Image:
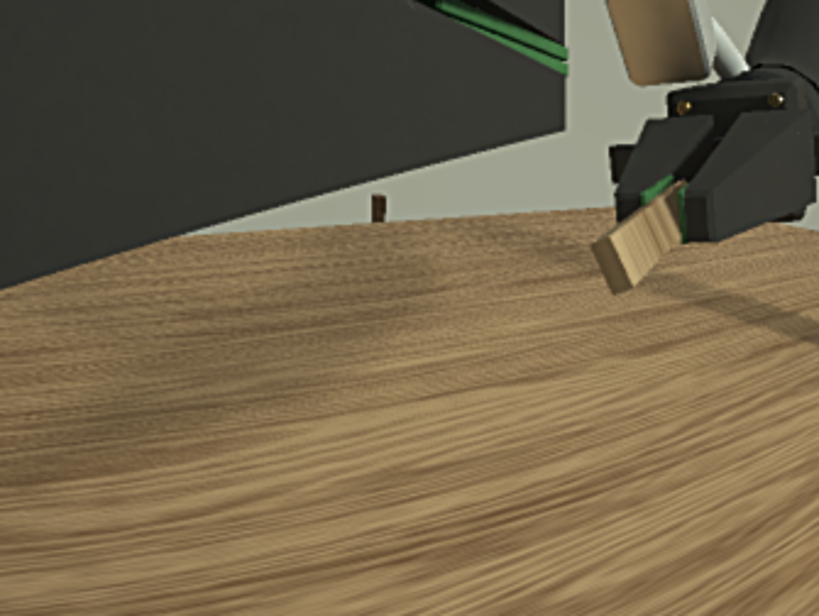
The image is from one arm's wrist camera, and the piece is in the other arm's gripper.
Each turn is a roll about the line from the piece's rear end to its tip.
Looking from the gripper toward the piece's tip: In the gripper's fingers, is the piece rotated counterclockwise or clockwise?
clockwise
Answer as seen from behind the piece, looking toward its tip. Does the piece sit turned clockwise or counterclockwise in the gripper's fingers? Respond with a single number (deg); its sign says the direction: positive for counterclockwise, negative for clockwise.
-20
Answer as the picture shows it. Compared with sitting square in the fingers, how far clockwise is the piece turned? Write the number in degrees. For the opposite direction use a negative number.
-20
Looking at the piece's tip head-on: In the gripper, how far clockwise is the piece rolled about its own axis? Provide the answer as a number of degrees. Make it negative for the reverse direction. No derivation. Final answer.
-20
